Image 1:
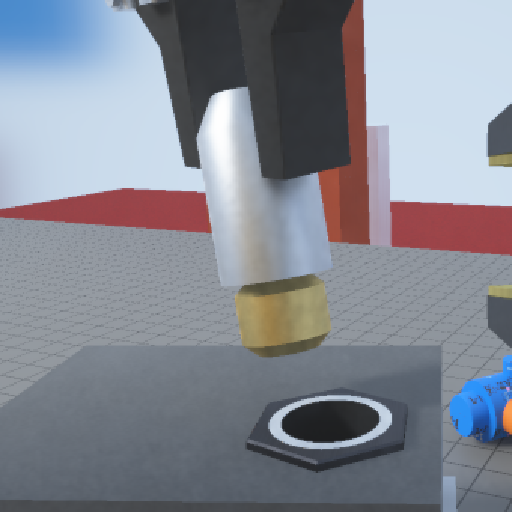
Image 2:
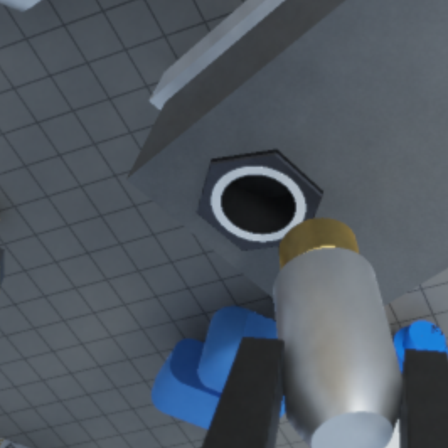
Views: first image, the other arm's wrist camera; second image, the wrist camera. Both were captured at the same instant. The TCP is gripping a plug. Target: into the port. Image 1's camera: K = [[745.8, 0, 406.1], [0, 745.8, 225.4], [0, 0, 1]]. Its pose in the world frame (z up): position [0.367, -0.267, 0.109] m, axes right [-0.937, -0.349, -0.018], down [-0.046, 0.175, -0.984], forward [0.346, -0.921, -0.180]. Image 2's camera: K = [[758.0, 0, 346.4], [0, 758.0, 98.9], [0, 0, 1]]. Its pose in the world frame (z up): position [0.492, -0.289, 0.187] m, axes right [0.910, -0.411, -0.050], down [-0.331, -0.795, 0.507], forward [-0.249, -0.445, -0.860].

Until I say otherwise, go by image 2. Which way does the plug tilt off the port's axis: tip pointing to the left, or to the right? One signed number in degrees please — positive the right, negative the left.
-12
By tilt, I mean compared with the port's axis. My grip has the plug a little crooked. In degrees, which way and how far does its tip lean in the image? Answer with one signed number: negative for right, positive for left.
12°
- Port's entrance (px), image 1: [330, 420]
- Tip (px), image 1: [289, 349]
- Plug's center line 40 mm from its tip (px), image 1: [255, 138]
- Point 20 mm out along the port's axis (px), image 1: [326, 309]
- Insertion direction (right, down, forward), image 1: [0.02, 0.98, 0.18]
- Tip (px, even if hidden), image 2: [316, 240]
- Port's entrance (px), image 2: [258, 205]
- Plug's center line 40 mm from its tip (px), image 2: [344, 395]
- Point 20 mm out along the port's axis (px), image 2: [243, 266]
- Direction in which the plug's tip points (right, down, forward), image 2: [-0.15, -0.51, 0.85]
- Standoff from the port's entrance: 9 mm
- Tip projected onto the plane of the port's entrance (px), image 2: [319, 213]
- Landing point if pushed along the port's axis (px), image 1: [291, 395]
